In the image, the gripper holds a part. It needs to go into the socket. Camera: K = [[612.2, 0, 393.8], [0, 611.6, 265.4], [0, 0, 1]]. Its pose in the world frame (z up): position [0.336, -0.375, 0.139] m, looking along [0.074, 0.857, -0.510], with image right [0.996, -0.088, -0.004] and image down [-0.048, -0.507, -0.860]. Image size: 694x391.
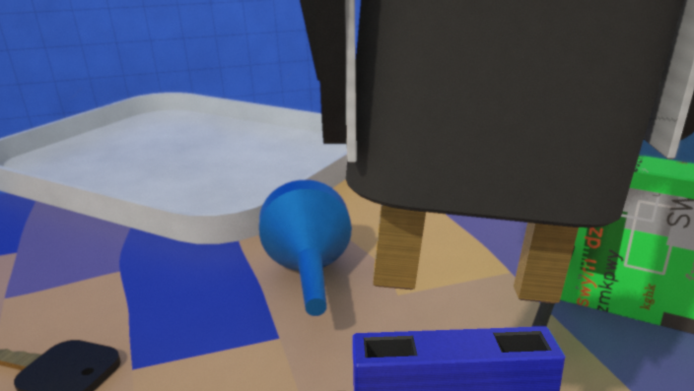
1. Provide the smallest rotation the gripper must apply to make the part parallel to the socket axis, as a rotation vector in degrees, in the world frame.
[0, -6, 0]

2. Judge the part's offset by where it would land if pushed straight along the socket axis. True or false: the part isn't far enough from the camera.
True

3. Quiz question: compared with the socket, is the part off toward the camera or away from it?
Toward it

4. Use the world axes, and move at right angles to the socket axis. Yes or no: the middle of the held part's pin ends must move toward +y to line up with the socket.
Yes

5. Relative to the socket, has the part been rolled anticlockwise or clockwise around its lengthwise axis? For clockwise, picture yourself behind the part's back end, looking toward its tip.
Clockwise

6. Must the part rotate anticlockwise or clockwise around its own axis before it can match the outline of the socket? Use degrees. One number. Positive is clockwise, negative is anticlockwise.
-4.2

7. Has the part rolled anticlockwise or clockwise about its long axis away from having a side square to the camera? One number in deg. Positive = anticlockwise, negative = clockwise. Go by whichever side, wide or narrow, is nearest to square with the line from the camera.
11.6

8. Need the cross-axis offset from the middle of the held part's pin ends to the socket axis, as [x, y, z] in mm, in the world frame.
[-0.2, 2.6, -0.2]

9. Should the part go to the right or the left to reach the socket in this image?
The left

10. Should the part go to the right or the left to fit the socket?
It should go to the left.

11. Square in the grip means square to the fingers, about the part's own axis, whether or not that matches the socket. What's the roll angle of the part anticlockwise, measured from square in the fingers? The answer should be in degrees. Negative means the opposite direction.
-4.2

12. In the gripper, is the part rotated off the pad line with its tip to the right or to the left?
Left

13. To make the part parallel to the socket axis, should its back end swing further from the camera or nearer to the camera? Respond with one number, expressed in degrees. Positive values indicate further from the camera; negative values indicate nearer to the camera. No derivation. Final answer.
-1.3

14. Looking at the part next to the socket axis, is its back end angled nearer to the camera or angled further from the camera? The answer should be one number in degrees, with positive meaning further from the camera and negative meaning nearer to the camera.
1.3

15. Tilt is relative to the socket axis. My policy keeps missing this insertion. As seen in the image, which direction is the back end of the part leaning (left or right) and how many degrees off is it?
Right, 5.7 degrees

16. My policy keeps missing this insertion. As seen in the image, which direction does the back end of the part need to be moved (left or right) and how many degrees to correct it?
Left, 5.7 degrees

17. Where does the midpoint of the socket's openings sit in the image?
[456, 343]

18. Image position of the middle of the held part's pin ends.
[464, 290]

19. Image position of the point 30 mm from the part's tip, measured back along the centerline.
[501, 90]

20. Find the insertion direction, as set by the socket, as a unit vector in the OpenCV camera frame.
[-0.01, 0.90, 0.43]

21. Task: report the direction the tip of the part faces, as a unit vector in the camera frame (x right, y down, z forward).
[-0.11, 0.90, 0.42]

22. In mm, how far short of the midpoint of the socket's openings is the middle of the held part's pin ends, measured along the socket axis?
11.3 mm

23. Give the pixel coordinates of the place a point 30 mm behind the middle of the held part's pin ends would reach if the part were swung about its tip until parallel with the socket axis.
[479, 89]

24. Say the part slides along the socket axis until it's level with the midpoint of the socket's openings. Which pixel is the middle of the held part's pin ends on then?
[460, 352]
